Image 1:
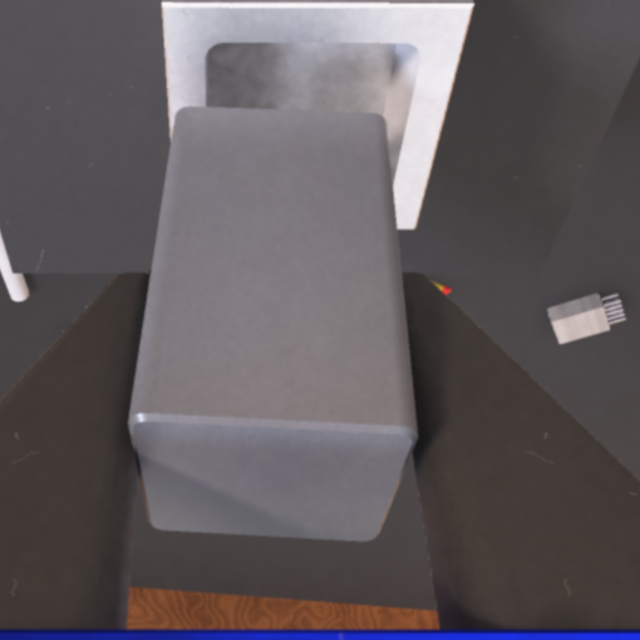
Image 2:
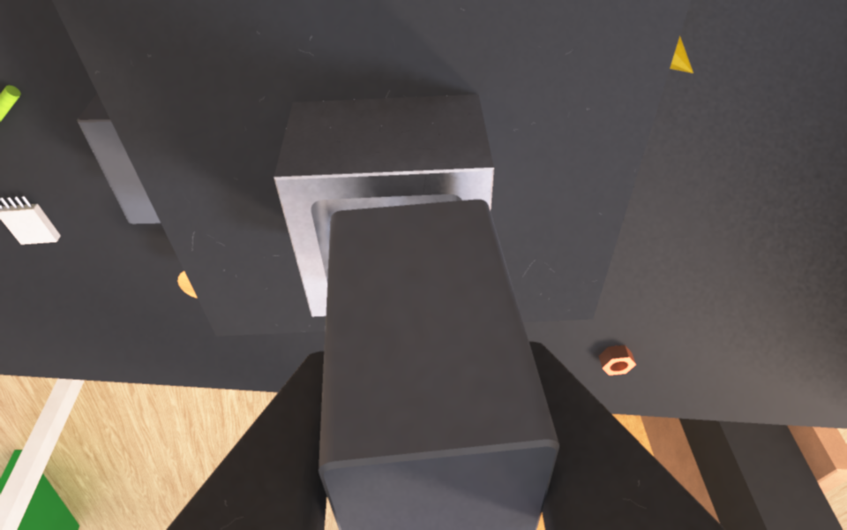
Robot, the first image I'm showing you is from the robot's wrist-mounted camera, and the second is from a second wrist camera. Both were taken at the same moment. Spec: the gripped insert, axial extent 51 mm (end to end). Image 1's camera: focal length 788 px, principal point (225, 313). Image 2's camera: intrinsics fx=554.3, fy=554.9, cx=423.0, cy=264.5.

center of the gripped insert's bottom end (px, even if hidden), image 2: (413, 261)
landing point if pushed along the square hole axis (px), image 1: (274, 154)
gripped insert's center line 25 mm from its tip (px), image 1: (272, 312)
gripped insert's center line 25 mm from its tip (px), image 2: (424, 358)
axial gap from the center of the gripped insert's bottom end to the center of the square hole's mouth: 8 mm
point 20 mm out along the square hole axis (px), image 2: (391, 323)
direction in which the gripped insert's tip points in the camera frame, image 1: [0.06, -0.79, 0.60]
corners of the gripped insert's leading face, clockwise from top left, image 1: (178, 106), (384, 114), (357, 251), (186, 244)
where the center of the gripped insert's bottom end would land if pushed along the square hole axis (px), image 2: (412, 236)

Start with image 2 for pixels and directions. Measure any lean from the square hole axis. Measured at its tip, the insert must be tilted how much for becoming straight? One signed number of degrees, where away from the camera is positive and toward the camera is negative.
-3°

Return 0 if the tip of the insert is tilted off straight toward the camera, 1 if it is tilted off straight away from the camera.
1

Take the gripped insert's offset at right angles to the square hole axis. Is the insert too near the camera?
Yes

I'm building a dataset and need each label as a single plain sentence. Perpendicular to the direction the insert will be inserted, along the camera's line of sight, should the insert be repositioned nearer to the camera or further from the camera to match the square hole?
It should be repositioned further from the camera.

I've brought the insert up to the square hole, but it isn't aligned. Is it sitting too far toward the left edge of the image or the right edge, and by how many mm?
The right edge, 5 mm
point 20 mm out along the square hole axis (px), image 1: (314, 219)

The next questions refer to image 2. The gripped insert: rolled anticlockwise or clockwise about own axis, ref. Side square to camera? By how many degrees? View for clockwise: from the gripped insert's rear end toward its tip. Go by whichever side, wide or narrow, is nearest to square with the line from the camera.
2° clockwise
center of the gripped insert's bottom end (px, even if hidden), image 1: (275, 185)
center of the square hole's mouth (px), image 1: (305, 132)

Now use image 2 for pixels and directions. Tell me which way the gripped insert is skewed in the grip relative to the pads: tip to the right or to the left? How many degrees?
3° left
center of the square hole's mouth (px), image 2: (391, 252)
